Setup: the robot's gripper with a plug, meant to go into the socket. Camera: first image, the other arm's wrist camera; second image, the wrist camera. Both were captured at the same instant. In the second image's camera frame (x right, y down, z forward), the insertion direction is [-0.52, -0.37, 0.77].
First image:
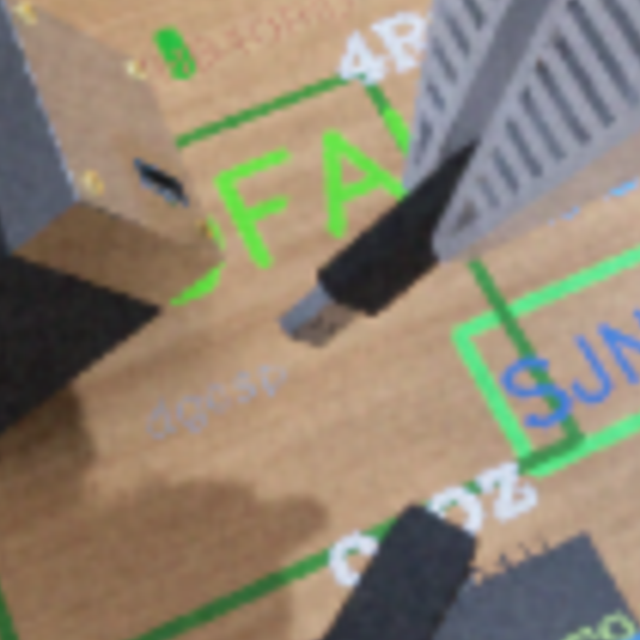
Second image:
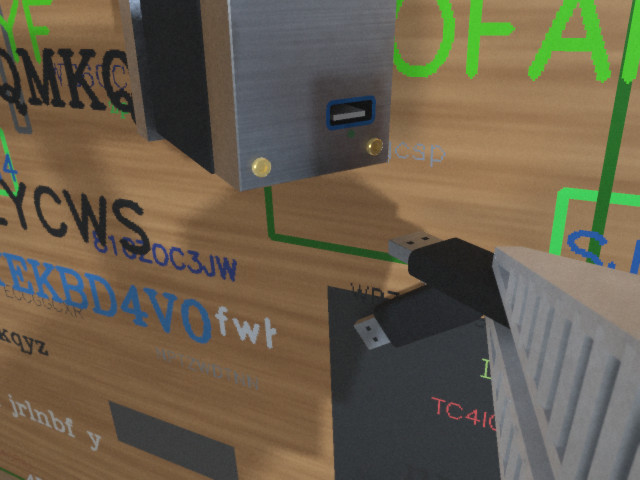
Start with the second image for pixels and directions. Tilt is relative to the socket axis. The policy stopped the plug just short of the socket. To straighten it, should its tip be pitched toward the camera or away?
Its tip should be pitched toward the camera.

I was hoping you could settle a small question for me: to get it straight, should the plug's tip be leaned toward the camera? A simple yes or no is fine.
Yes

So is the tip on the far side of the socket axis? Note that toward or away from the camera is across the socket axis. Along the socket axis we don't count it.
yes

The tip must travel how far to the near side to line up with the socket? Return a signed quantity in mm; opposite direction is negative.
31.7

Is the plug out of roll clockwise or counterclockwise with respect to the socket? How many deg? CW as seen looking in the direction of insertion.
0.0°

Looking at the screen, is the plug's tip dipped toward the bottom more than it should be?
Yes

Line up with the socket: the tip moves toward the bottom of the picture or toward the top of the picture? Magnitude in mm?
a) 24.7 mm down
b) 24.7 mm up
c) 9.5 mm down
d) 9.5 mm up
b

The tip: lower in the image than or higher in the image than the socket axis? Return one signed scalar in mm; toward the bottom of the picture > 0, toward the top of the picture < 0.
24.7
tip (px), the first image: (298, 335)
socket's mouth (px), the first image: (161, 182)
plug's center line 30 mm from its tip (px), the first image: (415, 236)
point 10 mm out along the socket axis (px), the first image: (199, 153)
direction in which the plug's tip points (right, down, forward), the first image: [-0.74, 0.64, 0.20]
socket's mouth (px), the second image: (351, 112)
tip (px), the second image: (404, 242)
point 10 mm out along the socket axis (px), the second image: (375, 120)
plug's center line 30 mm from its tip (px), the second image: (484, 279)
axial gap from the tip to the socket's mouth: 6.7 mm
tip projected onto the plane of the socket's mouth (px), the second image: (390, 233)
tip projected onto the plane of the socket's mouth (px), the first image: (271, 354)

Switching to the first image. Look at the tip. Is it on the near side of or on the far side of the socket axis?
near side

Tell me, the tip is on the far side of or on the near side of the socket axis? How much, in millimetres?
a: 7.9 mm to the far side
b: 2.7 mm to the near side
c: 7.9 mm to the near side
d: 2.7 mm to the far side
c
